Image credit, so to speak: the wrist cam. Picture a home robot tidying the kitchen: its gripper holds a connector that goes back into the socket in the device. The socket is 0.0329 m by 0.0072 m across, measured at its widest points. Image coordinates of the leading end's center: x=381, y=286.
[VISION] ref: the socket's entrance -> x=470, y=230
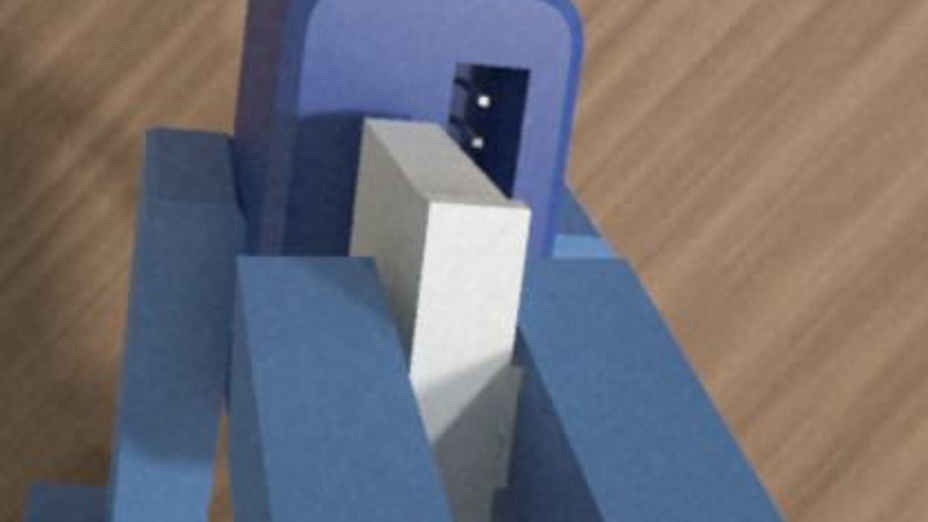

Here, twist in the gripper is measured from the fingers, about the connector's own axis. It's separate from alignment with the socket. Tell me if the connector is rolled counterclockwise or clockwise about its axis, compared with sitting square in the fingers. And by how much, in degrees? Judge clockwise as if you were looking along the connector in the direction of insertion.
clockwise, 4 deg

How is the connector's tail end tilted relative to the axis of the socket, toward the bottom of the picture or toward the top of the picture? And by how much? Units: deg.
0 deg

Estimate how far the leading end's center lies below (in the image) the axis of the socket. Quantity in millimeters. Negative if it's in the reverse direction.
4.0

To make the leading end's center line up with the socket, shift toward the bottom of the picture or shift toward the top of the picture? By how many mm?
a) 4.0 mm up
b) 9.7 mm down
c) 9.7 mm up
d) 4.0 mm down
a
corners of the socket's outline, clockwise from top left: x=455, y=62, x=531, y=68, x=484, y=392, x=412, y=385
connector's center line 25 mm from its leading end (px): x=448, y=418
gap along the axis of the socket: 4.2 mm
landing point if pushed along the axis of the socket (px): x=372, y=269
